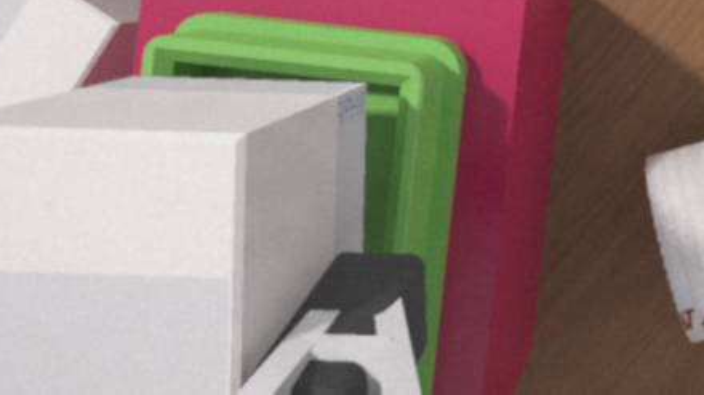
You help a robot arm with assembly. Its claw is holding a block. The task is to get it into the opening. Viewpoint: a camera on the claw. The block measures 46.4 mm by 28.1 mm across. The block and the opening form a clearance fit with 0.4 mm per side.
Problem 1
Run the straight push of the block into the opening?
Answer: No. Twist the block 4.7° clockwise, as seen from its tail end. Then push it straight in.
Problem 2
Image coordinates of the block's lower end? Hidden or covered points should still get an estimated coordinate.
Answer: (247, 269)
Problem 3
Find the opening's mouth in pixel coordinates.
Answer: (262, 261)
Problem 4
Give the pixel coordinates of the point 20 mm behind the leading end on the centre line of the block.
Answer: (162, 331)
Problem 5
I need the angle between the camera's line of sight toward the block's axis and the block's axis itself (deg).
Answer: 28.3
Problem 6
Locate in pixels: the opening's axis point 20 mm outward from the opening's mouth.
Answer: (182, 319)
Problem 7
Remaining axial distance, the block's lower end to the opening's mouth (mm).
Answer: 4.0 mm
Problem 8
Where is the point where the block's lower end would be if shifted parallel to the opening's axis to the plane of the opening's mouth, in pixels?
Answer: (261, 259)
